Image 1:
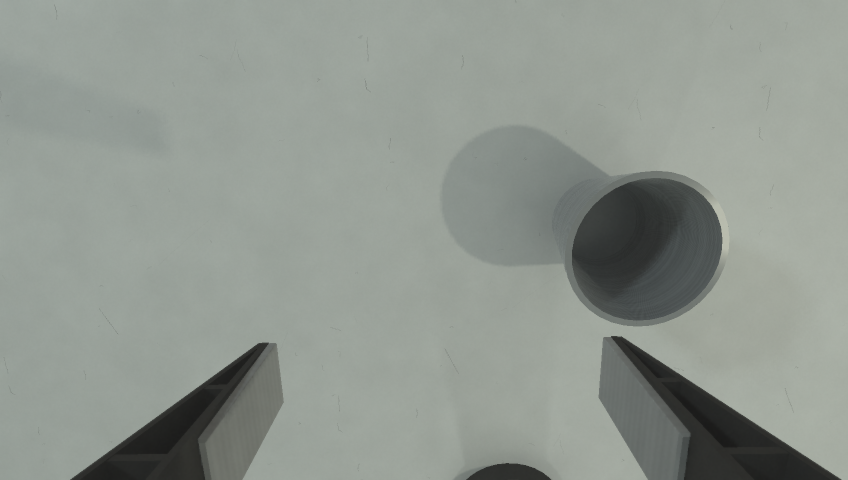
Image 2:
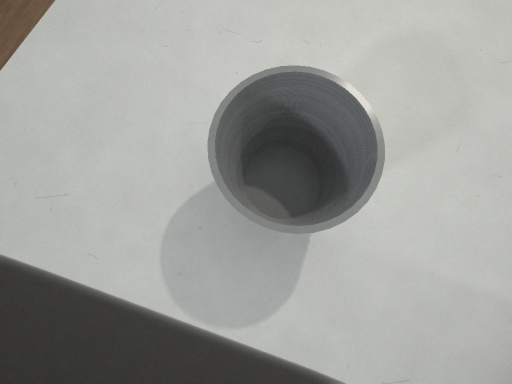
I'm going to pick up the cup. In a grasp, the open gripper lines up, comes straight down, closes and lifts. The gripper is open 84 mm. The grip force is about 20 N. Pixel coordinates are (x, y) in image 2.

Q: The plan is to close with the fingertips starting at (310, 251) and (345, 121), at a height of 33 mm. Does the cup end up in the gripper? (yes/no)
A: yes
